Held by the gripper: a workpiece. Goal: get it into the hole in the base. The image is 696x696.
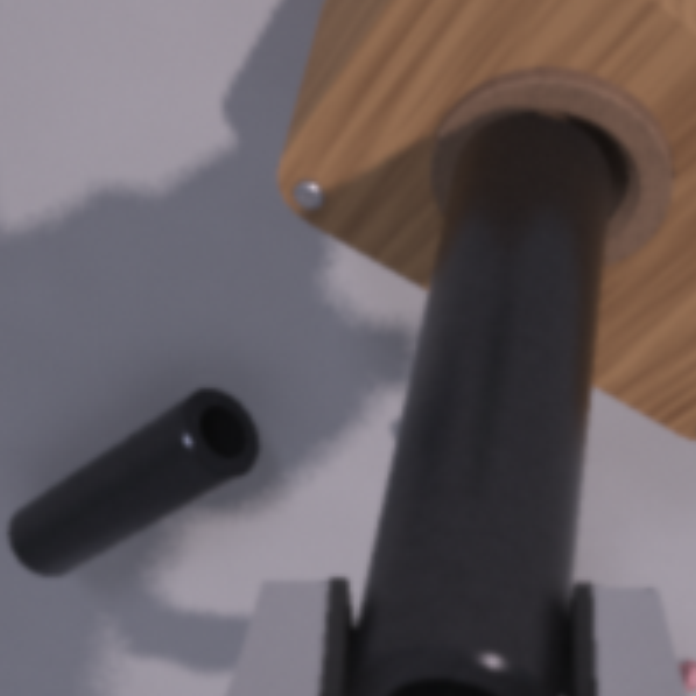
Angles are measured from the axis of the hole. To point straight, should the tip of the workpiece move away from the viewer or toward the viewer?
toward
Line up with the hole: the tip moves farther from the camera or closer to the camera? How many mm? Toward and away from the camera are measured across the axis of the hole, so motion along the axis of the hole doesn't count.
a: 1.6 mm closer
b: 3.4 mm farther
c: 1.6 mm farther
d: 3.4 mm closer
b
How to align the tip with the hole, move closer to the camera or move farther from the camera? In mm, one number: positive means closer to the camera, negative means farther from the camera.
-3.4
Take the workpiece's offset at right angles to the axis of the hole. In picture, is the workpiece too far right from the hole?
No
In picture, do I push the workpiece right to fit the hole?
Yes
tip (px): (532, 187)
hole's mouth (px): (549, 187)
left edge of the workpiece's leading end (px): (453, 176)
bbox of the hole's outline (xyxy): [472, 121, 627, 246]
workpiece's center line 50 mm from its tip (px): (486, 478)
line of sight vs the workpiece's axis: 35.0°
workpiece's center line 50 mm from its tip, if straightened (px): (484, 516)
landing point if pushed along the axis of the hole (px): (535, 164)
